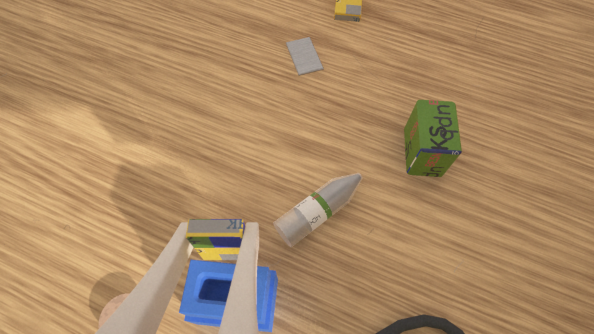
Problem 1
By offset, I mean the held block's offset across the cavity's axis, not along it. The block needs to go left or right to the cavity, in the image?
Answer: Left
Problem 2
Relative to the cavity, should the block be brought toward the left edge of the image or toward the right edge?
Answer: It should be brought toward the left edge.
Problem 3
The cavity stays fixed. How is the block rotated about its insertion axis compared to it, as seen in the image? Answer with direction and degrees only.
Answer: counterclockwise 5.5 degrees
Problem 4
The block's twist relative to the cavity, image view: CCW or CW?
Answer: CCW
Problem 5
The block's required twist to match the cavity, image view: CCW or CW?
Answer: CW
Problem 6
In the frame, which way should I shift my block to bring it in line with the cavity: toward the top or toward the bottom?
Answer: bottom
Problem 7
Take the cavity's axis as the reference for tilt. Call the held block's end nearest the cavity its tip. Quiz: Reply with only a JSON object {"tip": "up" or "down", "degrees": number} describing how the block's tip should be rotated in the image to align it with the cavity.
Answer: {"tip": "up", "degrees": 2.6}
